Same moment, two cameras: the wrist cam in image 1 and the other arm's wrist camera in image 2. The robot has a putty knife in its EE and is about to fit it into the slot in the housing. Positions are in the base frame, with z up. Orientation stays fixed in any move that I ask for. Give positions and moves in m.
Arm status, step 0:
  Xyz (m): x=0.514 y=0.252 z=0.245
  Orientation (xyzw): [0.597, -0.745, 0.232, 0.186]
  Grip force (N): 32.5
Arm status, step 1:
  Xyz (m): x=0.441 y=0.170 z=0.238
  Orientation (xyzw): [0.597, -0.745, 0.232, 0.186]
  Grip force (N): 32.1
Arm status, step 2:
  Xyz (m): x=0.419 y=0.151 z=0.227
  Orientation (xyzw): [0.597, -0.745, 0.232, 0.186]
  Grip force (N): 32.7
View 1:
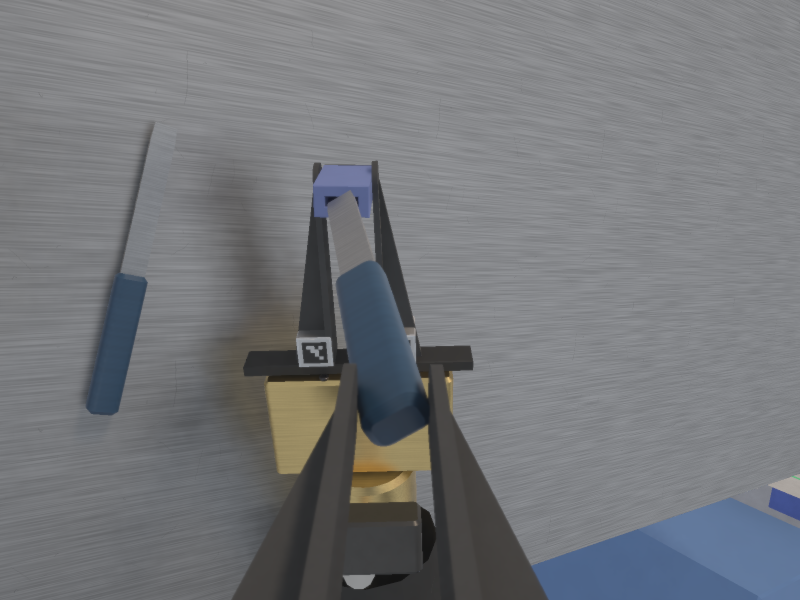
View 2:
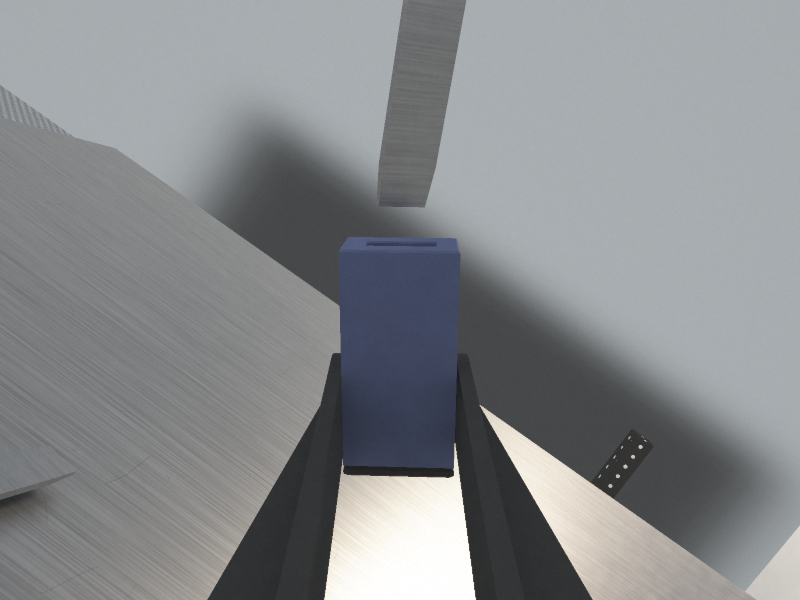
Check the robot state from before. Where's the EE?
x=0.419 y=0.151 z=0.227
